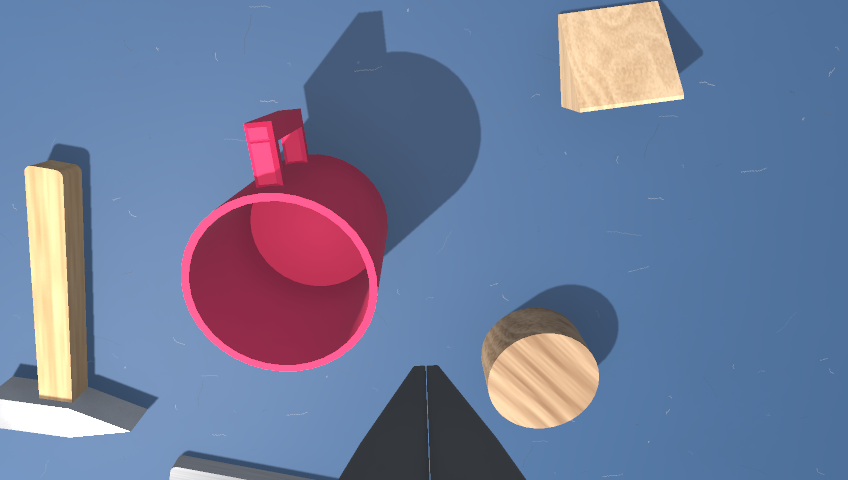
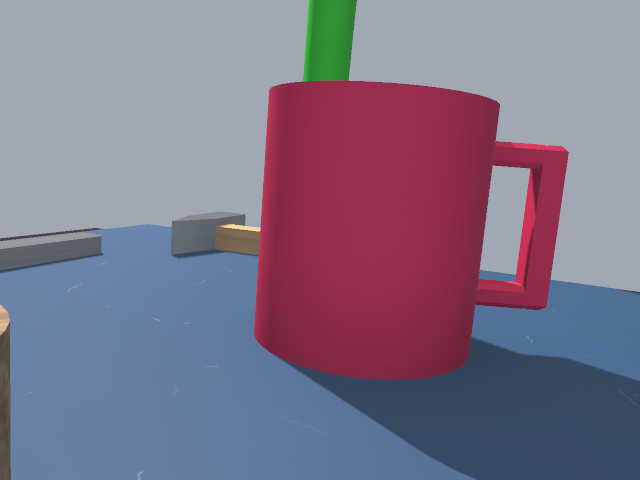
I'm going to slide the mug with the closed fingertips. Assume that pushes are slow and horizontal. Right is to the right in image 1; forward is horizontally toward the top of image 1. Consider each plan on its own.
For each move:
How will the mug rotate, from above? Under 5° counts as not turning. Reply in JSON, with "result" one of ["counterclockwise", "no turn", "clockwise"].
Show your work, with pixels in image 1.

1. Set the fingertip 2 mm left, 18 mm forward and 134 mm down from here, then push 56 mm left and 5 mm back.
Center of mass: (302, 235)
Path: (417, 191) to (306, 202)
Looking along the push, its line passes 20 mm right of the center of mass.
Pushing on the right turns it counterclockwise.
Answer: {"result": "counterclockwise"}

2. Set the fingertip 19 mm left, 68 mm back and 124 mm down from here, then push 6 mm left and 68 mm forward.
Center of mass: (302, 235)
Path: (385, 349) to (369, 230)
Looking along the push, its line passes 38 mm right of the center of mass.
Pushing on the right turns it counterclockwise.
Answer: {"result": "counterclockwise"}

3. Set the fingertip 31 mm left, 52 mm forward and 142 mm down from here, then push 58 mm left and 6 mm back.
Center of mass: (302, 235)
Path: (359, 120) to (243, 132)
Looking along the push, its line passes 57 mm right of the center of mass.
Pushing on the right turns it counterclockwise.
Answer: {"result": "counterclockwise"}
